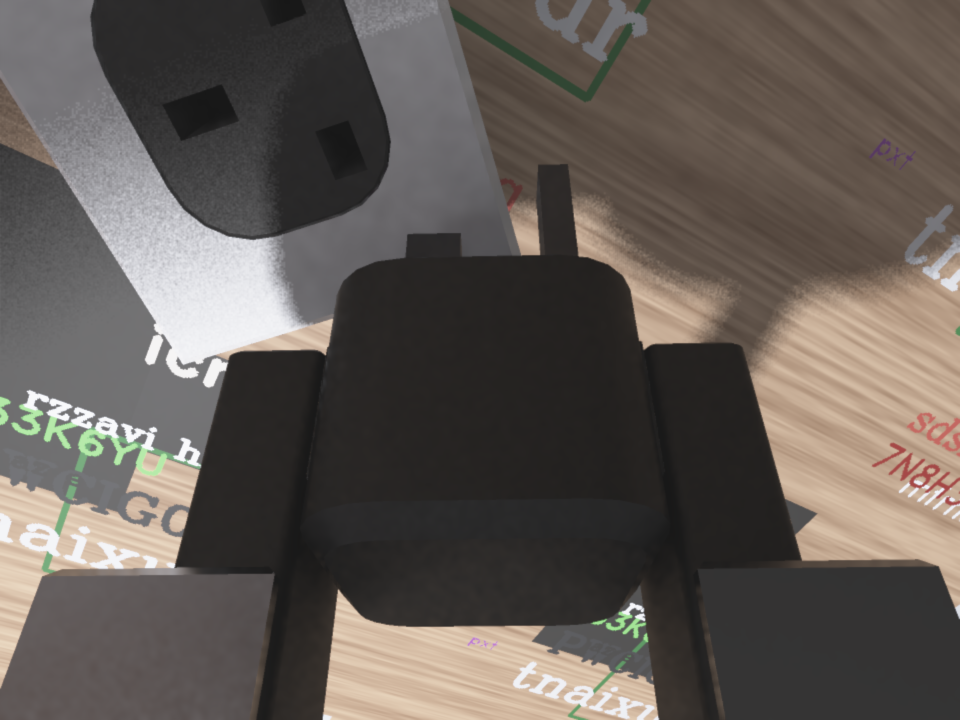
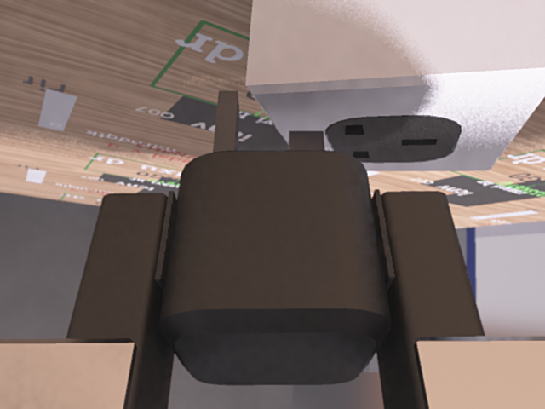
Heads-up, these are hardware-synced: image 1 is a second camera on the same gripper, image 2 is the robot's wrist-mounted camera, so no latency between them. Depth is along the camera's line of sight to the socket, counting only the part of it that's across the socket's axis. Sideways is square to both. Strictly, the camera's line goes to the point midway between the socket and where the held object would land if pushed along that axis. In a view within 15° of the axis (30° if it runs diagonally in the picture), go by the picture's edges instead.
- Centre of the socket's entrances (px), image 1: (249, 96)
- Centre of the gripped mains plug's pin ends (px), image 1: (484, 239)
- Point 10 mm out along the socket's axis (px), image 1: (231, 109)
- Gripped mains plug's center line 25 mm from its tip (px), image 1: (485, 376)
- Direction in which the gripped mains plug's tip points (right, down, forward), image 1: [0.00, -0.82, 0.57]
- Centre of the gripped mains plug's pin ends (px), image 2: (273, 135)
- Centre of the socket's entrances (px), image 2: (391, 142)
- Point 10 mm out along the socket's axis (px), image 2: (390, 177)
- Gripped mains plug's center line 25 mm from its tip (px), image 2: (274, 225)
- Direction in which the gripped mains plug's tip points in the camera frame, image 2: [0.00, -0.82, 0.57]
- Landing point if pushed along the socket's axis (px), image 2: (275, 106)
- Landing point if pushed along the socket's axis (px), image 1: (481, 223)
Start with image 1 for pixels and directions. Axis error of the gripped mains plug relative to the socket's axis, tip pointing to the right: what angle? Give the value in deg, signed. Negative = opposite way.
-5
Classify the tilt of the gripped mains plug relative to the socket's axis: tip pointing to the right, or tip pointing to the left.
Left
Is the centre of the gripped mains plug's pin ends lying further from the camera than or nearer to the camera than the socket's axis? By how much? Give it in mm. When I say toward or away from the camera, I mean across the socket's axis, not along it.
6.9 mm further
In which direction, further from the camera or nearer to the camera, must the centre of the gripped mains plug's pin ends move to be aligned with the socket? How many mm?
6.9 mm nearer
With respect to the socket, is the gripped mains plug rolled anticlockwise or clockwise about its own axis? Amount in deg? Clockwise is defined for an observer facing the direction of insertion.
14° clockwise
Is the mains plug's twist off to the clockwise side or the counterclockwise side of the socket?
clockwise
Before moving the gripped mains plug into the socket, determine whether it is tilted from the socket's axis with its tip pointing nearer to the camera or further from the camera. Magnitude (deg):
24° nearer
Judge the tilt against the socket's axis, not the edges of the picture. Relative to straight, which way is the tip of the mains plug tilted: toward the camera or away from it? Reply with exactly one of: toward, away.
toward
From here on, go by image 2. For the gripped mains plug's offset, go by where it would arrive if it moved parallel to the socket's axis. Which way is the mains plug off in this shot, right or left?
It's off to the left.
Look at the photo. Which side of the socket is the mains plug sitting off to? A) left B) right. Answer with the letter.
A
